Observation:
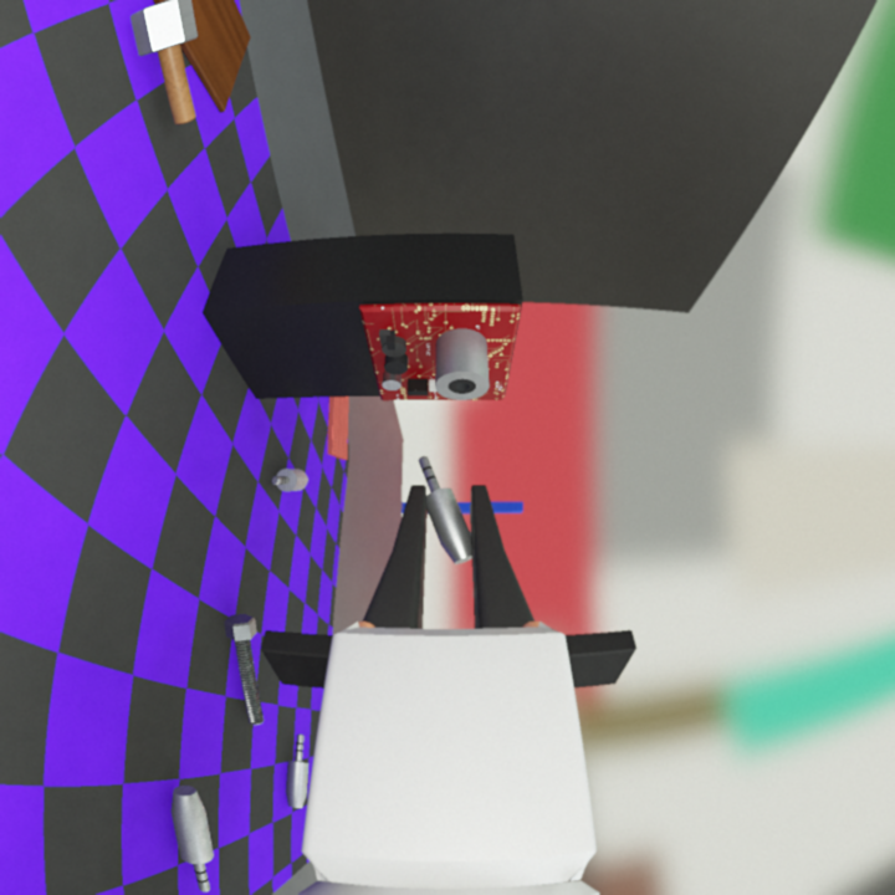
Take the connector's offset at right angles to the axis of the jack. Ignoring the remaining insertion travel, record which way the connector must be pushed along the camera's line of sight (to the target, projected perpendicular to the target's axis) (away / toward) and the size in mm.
Toward, 27.3 mm

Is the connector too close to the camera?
No.

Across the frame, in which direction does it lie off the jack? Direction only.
left

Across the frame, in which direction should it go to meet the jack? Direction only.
right

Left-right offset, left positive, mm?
12.0 mm

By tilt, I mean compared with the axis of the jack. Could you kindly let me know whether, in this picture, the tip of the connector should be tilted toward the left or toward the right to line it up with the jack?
The tip should be tilted toward the right.

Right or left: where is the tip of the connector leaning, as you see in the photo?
left

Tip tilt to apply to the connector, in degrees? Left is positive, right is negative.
-21°
